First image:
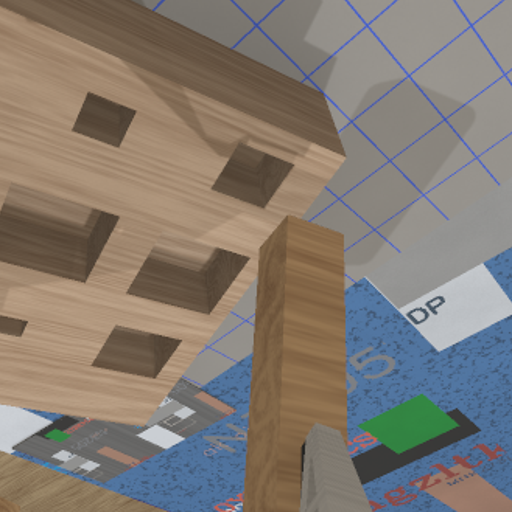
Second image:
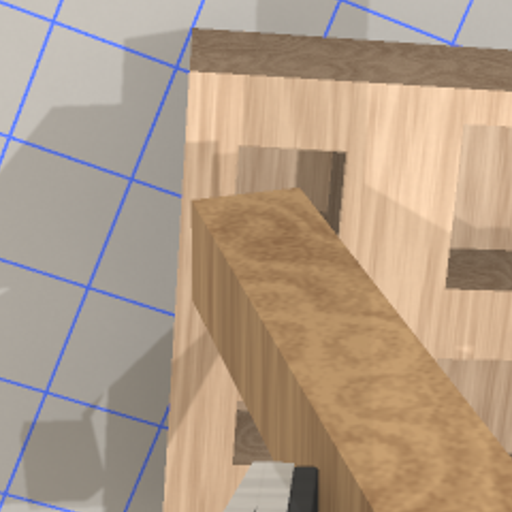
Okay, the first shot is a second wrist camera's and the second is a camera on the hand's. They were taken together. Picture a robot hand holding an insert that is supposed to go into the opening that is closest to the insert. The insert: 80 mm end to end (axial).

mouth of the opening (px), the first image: (252, 177)
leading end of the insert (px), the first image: (301, 237)
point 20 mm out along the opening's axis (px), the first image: (263, 230)
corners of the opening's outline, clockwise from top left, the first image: (240, 143), (294, 165), (263, 209), (210, 190)
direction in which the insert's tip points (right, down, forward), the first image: [0.02, -0.85, 0.52]
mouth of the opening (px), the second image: (289, 200)
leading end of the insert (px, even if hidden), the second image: (244, 240)
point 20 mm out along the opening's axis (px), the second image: (297, 249)
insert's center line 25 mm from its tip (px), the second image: (303, 334)
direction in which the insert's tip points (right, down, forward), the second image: [-0.40, -0.33, 0.85]
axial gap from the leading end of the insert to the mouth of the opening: 29 mm
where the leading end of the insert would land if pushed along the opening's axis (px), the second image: (239, 171)
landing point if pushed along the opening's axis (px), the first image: (281, 161)

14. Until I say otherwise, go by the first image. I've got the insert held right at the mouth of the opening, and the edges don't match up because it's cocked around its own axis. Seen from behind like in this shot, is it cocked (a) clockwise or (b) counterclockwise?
b

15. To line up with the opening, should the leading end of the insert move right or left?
left

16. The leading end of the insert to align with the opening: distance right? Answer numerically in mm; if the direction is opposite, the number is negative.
-8

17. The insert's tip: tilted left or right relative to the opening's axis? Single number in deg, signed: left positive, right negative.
-12

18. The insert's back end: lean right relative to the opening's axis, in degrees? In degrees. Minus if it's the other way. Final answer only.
-12

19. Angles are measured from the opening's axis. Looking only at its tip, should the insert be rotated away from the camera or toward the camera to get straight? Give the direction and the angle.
Away from the camera, 8°

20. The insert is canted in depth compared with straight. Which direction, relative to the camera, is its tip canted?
Toward the camera

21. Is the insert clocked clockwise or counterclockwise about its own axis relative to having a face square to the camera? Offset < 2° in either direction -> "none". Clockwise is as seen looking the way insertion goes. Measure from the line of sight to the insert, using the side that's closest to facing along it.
clockwise

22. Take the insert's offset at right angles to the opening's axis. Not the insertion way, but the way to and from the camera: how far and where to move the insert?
3 mm farther from the camera

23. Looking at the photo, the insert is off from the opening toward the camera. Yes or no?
Yes
